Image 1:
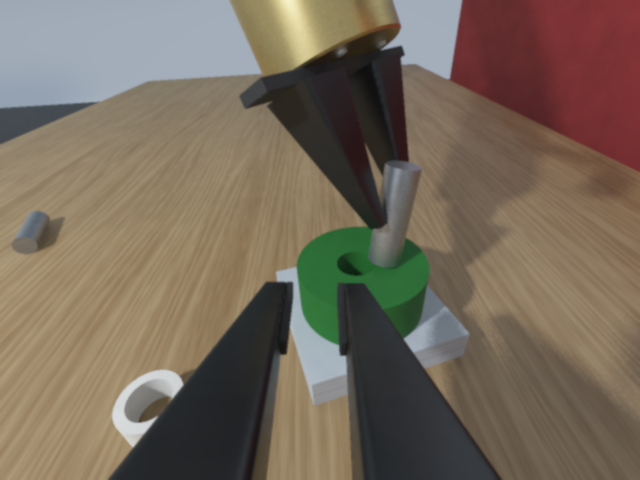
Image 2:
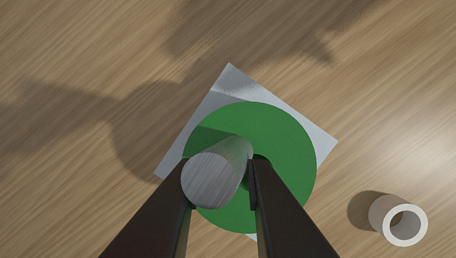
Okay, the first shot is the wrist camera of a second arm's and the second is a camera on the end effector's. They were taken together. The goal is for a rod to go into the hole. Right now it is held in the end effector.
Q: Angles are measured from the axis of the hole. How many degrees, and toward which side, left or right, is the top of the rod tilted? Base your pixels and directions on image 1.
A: 7 degrees, right

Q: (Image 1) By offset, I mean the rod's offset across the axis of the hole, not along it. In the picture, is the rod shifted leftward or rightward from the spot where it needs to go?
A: It's shifted rightward.

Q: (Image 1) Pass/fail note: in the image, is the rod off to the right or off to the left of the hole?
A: Off to the right

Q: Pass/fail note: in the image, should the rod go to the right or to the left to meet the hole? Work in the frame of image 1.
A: To the left

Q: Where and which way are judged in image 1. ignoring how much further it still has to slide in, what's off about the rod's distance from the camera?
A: it's too far

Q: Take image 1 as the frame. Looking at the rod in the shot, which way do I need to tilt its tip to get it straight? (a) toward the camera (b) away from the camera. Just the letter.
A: b

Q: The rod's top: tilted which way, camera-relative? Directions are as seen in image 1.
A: Away from the camera.

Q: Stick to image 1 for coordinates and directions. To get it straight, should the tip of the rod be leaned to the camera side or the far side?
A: Lean it 9° to the far side.
